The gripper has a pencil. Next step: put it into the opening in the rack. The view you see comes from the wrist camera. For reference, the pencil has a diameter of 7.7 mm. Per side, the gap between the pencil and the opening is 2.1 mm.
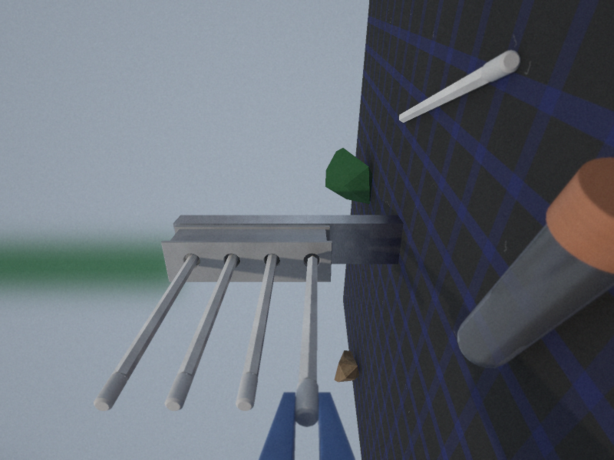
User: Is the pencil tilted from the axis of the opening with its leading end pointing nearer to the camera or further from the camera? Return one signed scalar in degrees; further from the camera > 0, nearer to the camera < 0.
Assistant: 9
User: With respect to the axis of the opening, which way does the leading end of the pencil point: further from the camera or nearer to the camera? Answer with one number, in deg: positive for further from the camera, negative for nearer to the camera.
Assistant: 9
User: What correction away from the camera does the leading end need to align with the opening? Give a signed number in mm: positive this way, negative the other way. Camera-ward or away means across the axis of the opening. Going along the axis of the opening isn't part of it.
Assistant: 4
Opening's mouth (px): (311,260)
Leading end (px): (312,256)
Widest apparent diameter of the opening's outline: 16 px
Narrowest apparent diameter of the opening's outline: 14 px
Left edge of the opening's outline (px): (303,261)
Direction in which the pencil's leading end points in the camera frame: [0.03, -0.27, 0.96]
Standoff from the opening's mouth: 0 mm
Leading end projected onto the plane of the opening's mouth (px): (312,255)
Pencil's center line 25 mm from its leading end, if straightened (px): (313,274)
